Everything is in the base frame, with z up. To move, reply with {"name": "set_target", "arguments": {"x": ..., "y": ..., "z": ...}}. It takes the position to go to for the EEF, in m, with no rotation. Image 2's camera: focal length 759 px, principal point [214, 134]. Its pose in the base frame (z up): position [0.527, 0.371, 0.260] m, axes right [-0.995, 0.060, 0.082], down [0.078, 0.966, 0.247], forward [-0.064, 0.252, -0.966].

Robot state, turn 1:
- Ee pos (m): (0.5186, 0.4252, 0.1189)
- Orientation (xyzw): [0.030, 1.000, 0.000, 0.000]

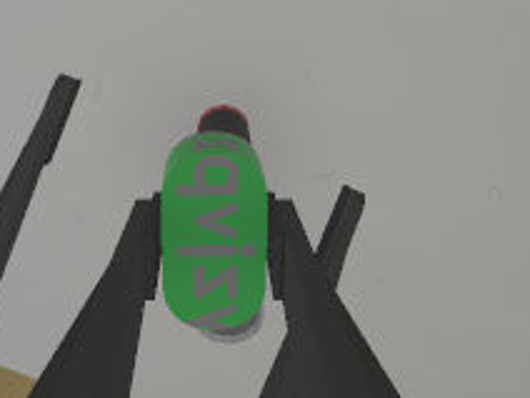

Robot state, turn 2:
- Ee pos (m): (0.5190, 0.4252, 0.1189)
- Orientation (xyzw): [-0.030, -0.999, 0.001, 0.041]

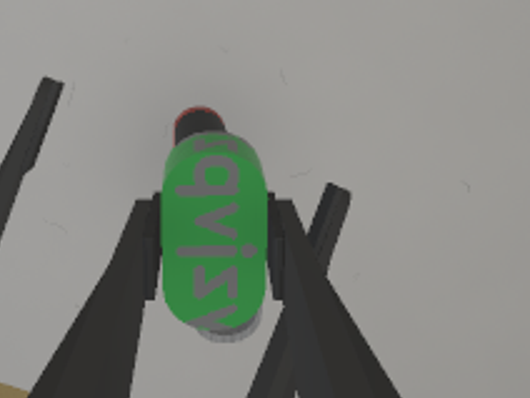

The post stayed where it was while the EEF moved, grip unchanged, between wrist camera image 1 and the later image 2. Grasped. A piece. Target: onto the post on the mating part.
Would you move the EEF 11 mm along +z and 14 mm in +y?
{"name": "set_target", "arguments": {"x": 0.5190, "y": 0.4392, "z": 0.1299}}
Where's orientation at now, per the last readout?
[-0.030, -0.999, 0.001, 0.041]
